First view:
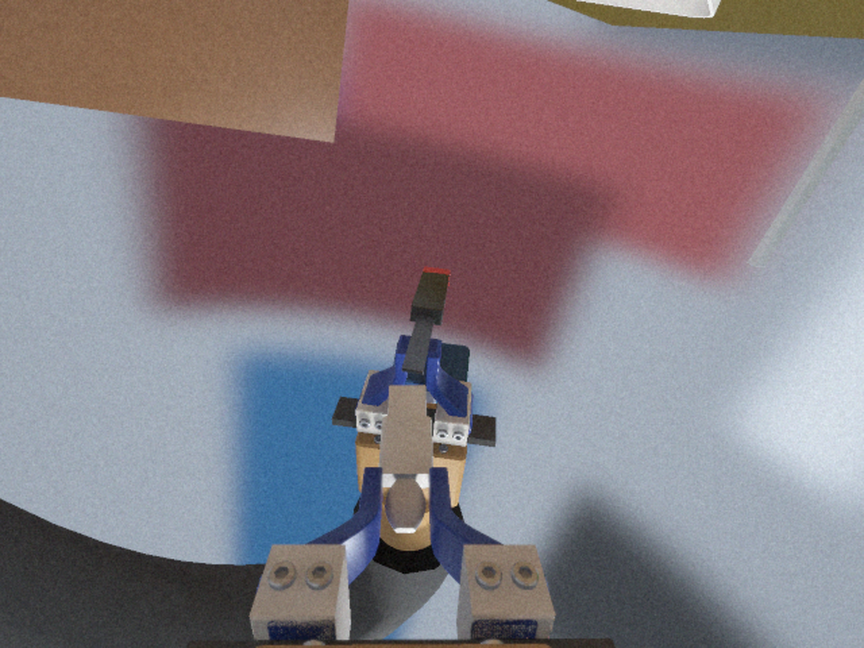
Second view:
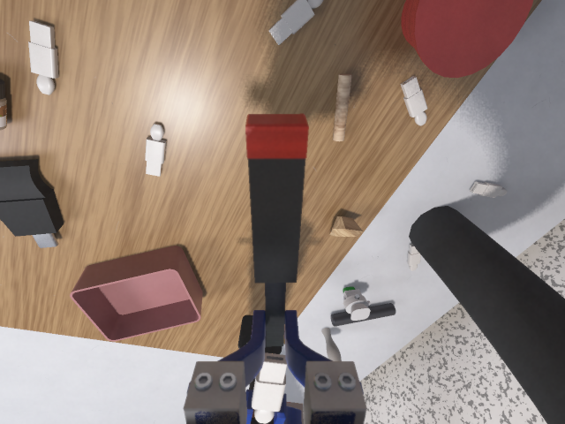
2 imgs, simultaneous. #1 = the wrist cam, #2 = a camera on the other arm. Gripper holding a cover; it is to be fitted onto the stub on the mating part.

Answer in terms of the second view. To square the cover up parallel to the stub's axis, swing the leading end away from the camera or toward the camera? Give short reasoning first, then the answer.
Leading end at (274, 358)
50 mm back along its center line: (263, 416)
If it were straight, that would be at (274, 395)
The difference has a component of 22.6 px toward the camera
At about 1.75 px/mm, that's 22.6 / 1.75 = 12.9 mm
Its tail end leans asin(12.9 / 50) = 15° that way, so its leading end points away from the camera
Final answer: Toward
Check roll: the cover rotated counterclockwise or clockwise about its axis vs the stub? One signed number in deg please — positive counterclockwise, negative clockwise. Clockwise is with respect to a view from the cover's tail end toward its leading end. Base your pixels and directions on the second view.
+3
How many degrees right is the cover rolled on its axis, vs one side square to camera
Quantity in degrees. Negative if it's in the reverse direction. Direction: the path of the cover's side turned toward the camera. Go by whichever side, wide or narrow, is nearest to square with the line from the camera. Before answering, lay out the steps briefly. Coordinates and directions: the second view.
Across its leading end, its midline runs from (262, 356) to (287, 359)
Square to the camera, that would run from (262, 355) to (287, 361)
So it's rolled about 9° right
Final answer: +9
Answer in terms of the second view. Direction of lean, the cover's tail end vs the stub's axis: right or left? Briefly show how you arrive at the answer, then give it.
Leading end at (274, 358)
50 mm back along its center line: (263, 416)
If it were straight, that would be at (274, 395)
The difference has a component of 10.6 px left
At about 1.54 px/mm, that's 10.6 / 1.54 = 6.9 mm
Its tail end leans asin(6.9 / 50) = 8° that way, so its leading end points right
Final answer: Left
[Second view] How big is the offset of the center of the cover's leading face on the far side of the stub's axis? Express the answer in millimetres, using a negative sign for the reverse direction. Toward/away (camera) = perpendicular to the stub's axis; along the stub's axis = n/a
0.0
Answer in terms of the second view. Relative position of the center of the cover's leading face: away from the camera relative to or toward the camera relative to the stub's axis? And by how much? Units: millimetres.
0.0 mm
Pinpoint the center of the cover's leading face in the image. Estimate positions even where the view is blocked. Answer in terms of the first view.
(407, 390)
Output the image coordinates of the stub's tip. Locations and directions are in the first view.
(412, 371)
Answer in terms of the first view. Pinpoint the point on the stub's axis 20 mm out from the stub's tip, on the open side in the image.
(405, 399)
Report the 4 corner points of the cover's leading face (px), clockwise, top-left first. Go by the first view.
(389, 384), (425, 385), (425, 396), (389, 395)
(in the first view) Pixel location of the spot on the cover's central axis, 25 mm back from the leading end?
(406, 446)
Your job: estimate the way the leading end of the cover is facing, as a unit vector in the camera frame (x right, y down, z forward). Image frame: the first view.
[-0.01, -0.65, 0.76]
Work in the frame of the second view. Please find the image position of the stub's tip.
(274, 345)
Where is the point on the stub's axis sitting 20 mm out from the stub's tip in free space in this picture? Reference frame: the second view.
(274, 363)
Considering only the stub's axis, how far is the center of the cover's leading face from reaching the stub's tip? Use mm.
13.8 mm
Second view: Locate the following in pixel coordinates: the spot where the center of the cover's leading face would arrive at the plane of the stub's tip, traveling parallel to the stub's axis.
(275, 345)
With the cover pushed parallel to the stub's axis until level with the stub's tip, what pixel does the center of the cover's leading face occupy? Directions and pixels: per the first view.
(412, 371)
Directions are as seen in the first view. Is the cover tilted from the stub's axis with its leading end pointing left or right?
Left
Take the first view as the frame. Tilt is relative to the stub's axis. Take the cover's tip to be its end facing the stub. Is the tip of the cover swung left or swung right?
It's swung left.
